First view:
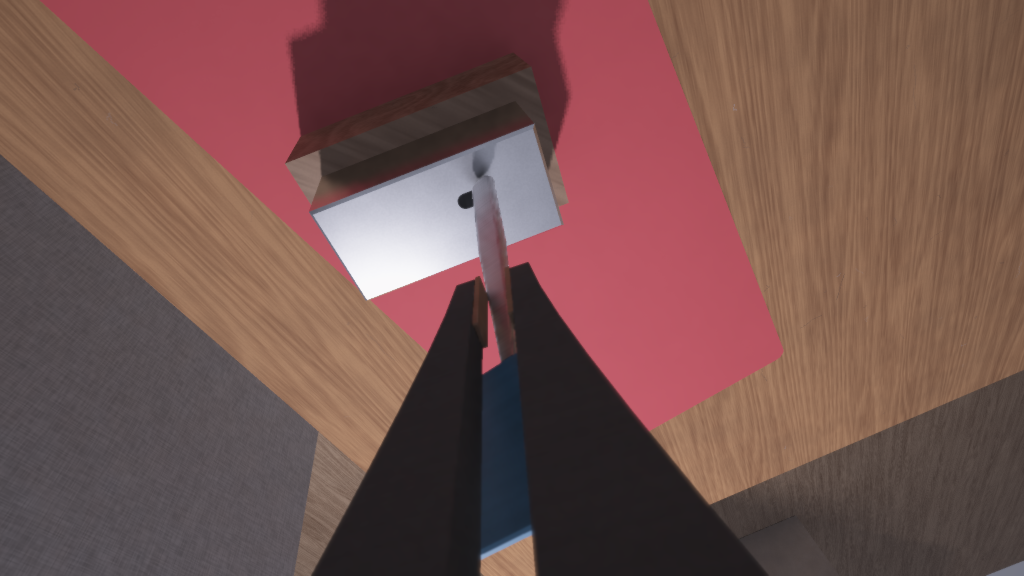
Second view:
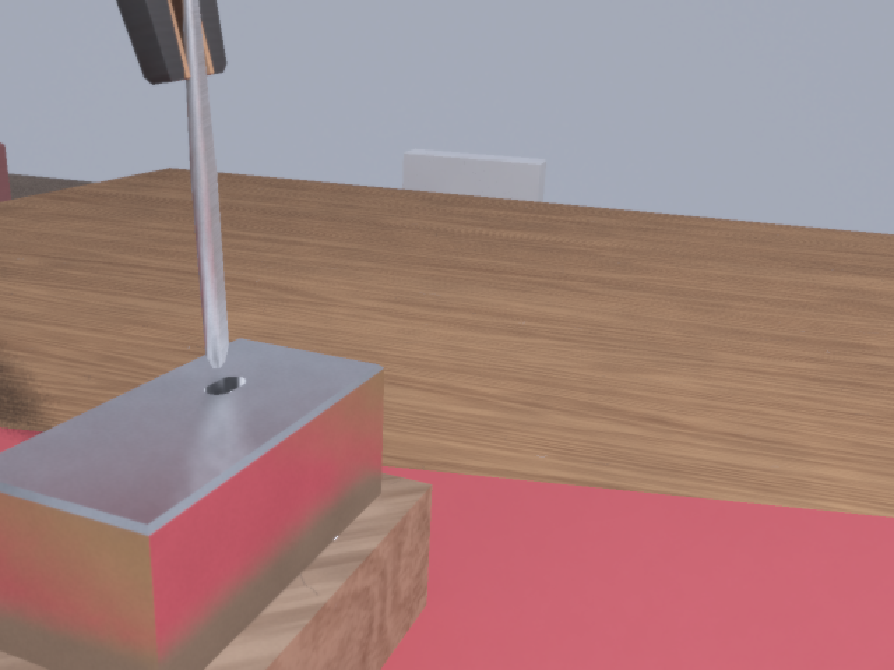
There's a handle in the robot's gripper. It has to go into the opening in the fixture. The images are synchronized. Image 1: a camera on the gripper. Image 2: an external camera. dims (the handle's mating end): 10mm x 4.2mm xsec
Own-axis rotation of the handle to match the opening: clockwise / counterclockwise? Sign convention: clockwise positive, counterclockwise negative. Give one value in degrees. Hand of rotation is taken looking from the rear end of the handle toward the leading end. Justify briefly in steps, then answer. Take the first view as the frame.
Across its leading end, its midline runs from (476, 185) to (488, 176)
Matched to the opening, that would run from (475, 183) to (489, 178)
So it's rolled about 20° counterclockwise
=> 20
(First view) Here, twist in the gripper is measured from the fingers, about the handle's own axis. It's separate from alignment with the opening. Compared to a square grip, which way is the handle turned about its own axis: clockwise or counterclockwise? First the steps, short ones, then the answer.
Across its leading end, its midline runs from (476, 185) to (488, 176)
Square in the fingers, that would run from (475, 183) to (489, 178)
So it's rolled about 20° counterclockwise
=> Counterclockwise
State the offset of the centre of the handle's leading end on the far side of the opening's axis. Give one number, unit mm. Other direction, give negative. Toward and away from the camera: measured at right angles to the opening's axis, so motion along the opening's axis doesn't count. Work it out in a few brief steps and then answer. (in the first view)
The first view: leading end at (482, 181), opening at (472, 198)
The second view: leading end at (218, 363), opening at (225, 385)
Let g be the gap along the axis, d the offset away from the first view's camera, and s the offset to the right in the first view
s ≈ 5.9 mm
In the first view it looks -5.3 mm out along the axis: 0.41 g + 0.91 d - 0.03 s = -5.3
In the second view it looks 5.7 mm out along the axis: 0.93 g - 0.23 d + 0.29 s = 5.7
Solving: g = 2.6 mm, d = -6.8 mm
=> -6.8
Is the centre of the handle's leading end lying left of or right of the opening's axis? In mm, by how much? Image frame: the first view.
5.9 mm right
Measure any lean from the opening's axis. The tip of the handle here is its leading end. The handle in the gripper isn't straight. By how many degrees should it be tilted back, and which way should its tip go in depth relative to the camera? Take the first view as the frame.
2°, tip away from the camera
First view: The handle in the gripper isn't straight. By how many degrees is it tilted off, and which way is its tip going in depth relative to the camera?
2°, tip toward the camera
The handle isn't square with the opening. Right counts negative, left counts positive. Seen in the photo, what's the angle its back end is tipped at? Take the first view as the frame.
5°
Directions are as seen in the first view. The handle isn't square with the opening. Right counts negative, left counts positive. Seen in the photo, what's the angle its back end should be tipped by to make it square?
-5°
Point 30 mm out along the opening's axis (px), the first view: (483, 231)
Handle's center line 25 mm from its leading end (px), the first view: (486, 211)
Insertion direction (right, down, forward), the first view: [-0.19, -0.55, 0.82]
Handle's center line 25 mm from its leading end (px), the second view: (211, 271)
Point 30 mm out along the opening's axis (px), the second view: (221, 267)
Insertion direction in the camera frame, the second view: [-0.05, 0.95, 0.32]
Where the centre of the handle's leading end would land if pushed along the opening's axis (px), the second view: (218, 372)
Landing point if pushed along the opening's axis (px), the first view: (481, 178)
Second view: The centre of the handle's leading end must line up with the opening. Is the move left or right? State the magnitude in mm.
1.5 mm right
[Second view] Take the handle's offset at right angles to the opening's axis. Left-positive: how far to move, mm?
-1.5 mm
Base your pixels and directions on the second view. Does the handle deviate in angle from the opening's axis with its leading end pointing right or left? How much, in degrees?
2° right
